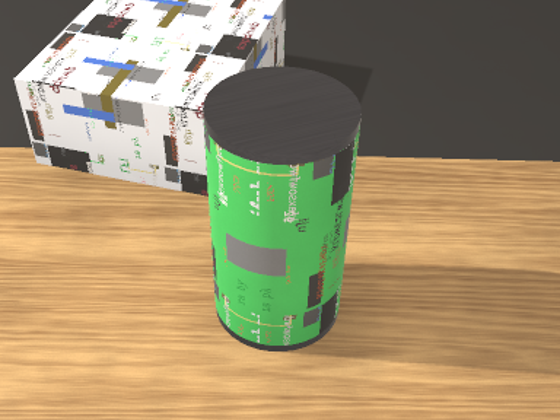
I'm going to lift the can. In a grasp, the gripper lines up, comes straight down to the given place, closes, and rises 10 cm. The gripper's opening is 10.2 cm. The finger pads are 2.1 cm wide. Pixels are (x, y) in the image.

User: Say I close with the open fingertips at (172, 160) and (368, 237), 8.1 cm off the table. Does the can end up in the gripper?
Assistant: Yes
